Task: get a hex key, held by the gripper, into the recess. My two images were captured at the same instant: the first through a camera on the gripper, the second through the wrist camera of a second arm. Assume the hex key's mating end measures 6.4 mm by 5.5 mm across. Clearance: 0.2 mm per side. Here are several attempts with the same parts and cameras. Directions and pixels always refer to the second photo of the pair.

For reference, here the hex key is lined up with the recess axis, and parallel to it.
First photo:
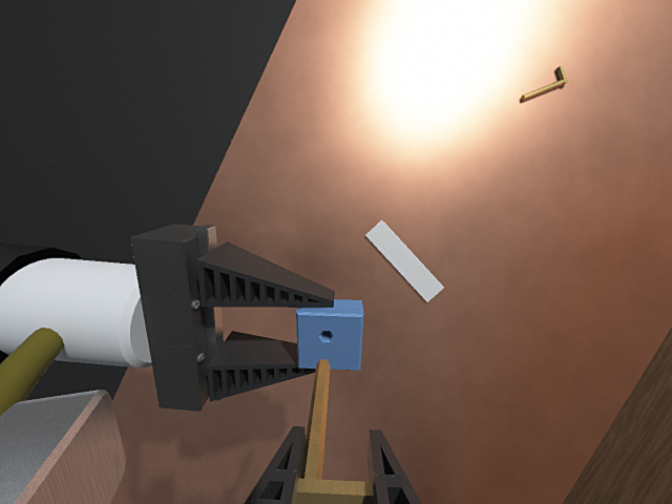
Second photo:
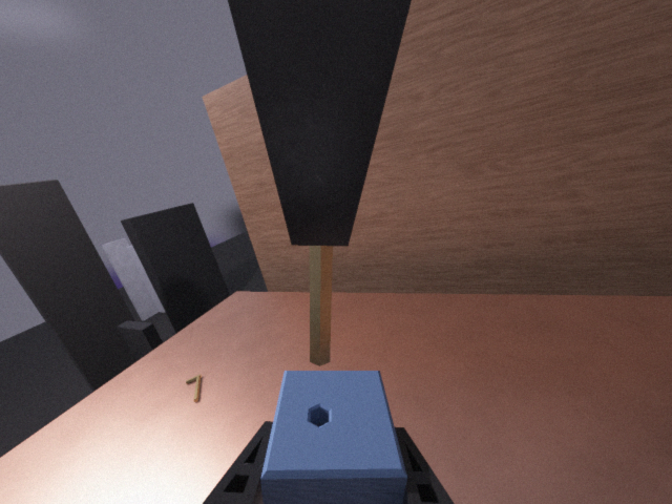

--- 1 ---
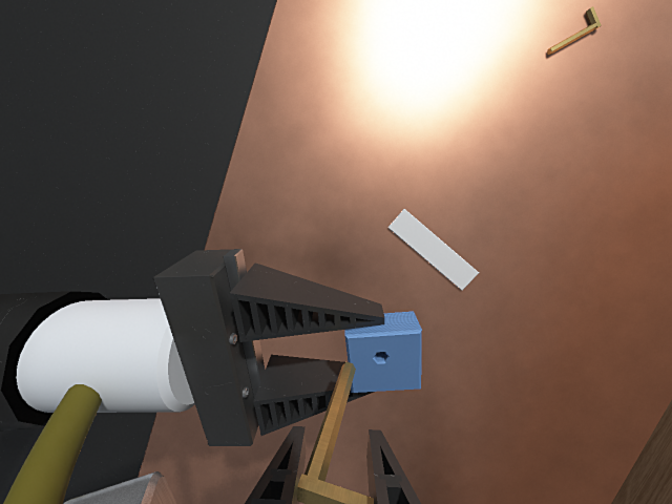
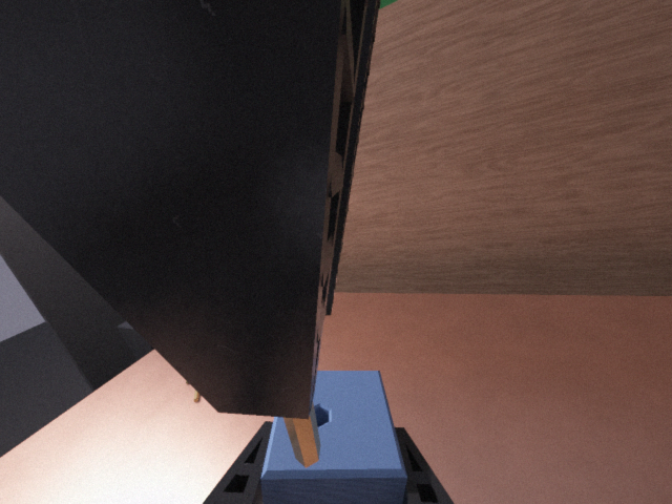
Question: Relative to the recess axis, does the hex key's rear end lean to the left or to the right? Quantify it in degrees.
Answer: left, 5.4°

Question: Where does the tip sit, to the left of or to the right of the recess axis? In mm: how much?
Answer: left, 3 mm

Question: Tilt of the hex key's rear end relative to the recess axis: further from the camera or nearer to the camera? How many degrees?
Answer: nearer, 13.2°

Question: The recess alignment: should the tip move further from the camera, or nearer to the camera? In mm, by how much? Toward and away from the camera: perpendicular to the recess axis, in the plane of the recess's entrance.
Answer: further, 15 mm

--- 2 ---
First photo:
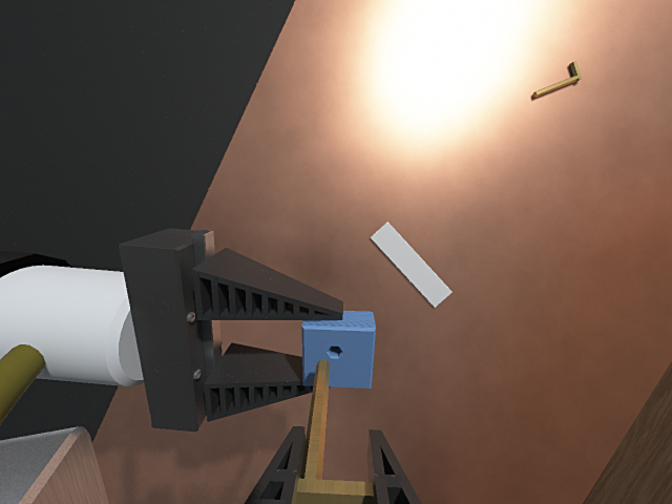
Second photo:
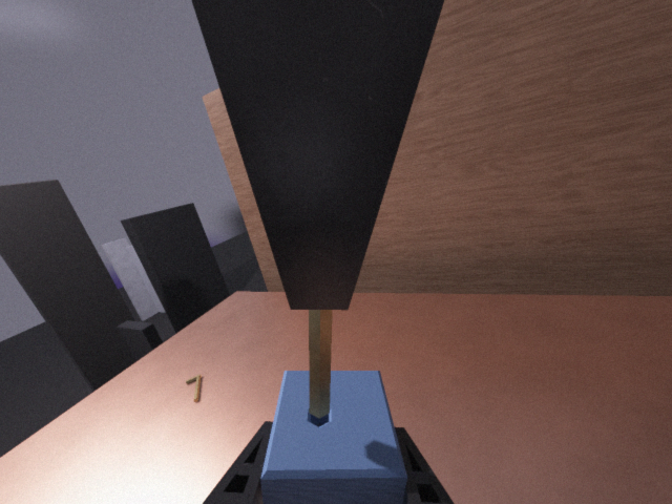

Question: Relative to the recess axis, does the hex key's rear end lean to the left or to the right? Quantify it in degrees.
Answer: 0.0°

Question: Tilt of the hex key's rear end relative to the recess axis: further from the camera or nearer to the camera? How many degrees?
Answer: 0.0°

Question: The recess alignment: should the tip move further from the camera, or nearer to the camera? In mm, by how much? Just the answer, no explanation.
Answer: further, 5 mm
